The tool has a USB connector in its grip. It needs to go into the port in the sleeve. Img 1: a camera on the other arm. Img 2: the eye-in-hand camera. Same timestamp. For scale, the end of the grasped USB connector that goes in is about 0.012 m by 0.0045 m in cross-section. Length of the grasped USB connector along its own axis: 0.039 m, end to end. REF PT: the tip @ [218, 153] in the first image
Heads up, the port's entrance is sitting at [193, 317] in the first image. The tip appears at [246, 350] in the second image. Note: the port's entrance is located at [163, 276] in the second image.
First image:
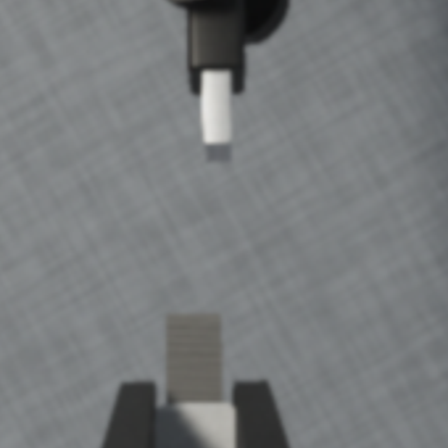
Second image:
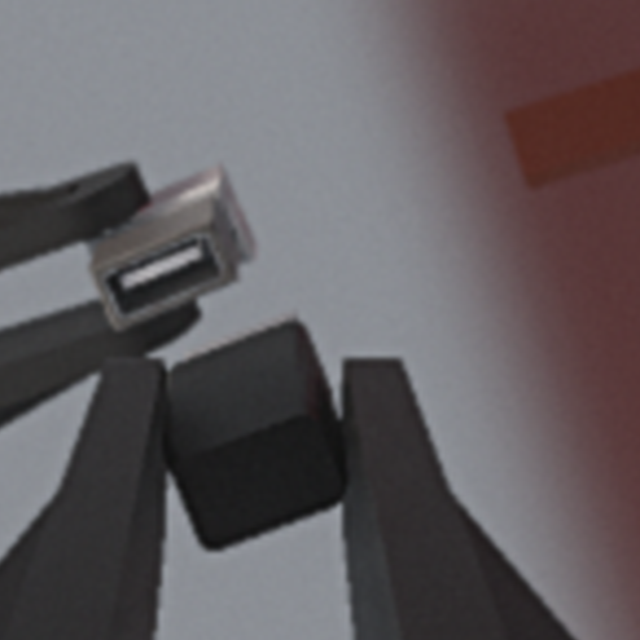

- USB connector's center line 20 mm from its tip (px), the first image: [216, 36]
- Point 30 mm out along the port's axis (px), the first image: [190, 125]
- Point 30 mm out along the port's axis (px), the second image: [149, 350]
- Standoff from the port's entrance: 27.5 mm
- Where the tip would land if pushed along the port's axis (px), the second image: [247, 282]
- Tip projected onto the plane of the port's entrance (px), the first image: [221, 322]
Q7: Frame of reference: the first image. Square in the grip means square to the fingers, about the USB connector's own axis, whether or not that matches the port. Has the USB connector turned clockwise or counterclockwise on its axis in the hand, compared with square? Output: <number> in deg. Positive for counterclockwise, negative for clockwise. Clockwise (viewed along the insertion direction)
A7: 21
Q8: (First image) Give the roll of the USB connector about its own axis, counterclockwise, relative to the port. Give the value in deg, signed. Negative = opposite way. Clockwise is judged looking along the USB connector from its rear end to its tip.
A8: -2
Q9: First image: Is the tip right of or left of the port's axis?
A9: Right
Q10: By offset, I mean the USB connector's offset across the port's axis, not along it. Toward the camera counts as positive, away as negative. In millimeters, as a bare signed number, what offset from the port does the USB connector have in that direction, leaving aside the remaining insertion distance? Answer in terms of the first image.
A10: -8.7
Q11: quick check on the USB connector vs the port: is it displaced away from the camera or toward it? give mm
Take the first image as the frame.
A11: away from the camera, 8.7 mm
